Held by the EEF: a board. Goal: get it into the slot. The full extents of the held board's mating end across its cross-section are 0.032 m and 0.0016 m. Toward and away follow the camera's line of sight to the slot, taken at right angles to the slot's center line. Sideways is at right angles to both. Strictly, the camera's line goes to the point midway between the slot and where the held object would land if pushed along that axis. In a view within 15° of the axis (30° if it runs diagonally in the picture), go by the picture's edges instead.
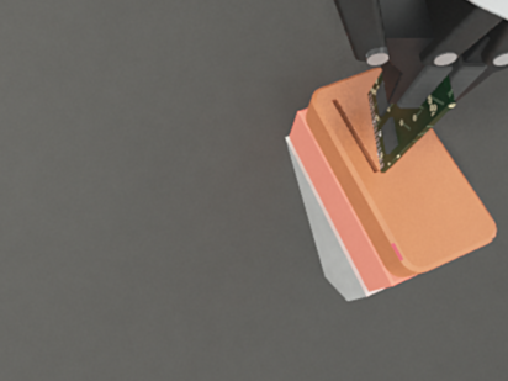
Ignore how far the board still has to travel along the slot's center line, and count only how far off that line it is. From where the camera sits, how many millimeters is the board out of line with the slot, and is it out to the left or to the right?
5.7 mm, to the right
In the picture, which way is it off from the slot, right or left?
right
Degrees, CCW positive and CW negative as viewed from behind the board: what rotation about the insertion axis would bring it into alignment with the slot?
22°
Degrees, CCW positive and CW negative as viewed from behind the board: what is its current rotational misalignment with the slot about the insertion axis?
-22°
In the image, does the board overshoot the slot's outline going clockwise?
Yes.
